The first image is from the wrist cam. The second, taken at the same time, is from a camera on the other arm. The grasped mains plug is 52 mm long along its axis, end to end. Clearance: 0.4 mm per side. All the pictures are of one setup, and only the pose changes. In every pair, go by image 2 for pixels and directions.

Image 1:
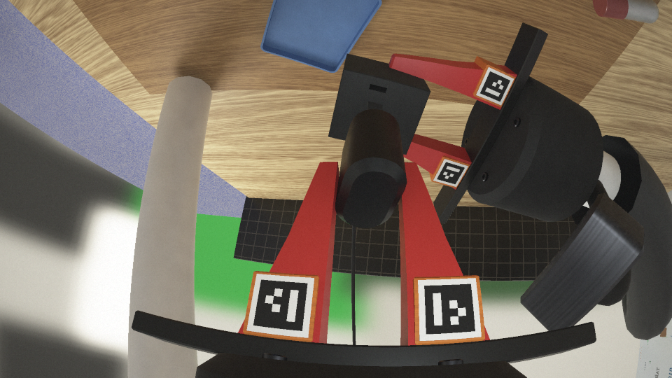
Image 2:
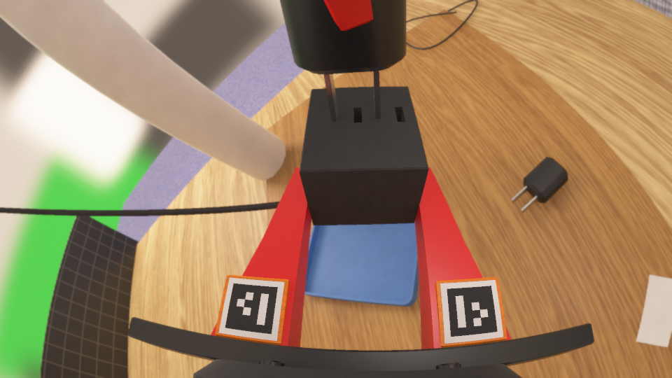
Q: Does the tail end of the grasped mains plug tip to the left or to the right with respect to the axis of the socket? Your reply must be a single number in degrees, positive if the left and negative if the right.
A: 3

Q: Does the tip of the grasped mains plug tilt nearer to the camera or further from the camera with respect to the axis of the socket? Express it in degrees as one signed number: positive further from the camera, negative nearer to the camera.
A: 0
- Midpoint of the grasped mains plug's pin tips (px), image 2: (356, 113)
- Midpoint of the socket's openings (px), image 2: (378, 114)
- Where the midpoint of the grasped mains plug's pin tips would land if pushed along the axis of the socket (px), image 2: (356, 115)
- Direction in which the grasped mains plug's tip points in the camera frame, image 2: [0.12, 0.60, 0.79]

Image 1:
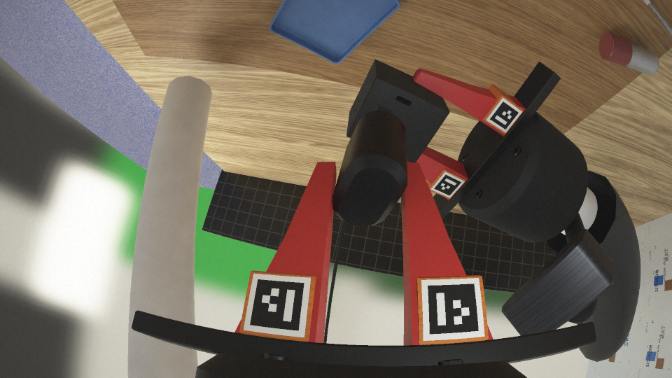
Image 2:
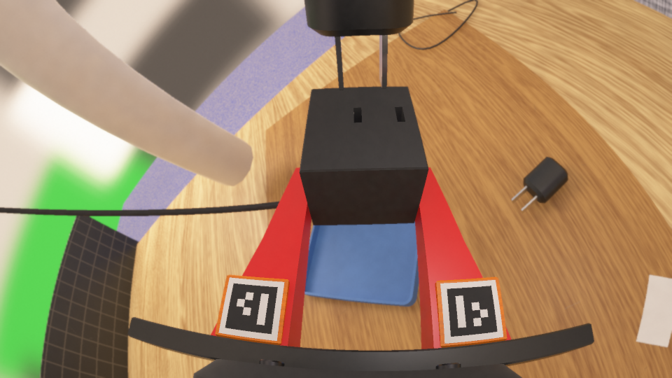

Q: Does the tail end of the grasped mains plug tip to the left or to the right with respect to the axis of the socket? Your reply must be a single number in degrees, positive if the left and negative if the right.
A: 0

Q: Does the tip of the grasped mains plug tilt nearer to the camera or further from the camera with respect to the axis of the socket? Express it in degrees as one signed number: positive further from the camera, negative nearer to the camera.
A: -5
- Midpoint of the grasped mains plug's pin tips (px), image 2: (362, 84)
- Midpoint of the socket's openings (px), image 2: (378, 114)
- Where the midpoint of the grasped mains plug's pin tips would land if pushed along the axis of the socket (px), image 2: (362, 100)
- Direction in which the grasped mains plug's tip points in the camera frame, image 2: [0.07, 0.67, 0.74]
